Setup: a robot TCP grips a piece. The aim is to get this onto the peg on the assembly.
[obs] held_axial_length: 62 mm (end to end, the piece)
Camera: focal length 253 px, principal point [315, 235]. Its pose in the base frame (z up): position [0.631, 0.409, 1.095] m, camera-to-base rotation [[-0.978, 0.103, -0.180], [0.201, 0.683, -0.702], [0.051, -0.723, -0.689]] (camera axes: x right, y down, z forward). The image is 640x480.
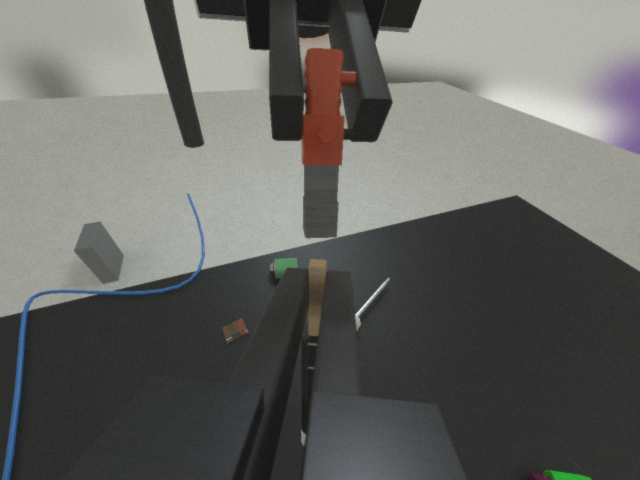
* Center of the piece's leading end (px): [319, 232]
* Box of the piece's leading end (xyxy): [302, 226, 337, 238]
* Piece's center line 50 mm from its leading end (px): [322, 95]
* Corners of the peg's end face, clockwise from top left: [310, 258], [326, 259], [325, 267], [308, 266]
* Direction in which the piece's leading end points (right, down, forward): [-0.02, 0.93, 0.38]
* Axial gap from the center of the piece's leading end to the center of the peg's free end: 11.3 mm
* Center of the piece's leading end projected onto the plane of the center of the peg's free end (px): [318, 256]
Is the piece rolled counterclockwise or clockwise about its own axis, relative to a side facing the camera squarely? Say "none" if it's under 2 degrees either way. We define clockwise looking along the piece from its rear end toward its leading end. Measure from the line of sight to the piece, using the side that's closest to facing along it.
Counterclockwise
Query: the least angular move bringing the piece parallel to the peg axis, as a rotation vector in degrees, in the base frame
[0, 0, 0]
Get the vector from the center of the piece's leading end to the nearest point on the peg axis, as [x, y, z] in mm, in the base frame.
[1.6, 5.3, 2.1]
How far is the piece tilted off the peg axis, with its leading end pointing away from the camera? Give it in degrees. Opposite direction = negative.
0
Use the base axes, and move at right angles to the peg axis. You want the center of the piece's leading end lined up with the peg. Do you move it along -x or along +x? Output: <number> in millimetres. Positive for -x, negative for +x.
-1.6
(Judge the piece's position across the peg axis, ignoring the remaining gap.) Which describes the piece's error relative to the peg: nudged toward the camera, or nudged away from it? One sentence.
It's nudged away from the camera.
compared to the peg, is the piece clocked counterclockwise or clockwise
counterclockwise
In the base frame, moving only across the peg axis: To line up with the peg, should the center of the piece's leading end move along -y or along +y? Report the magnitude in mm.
+y, 5.3 mm
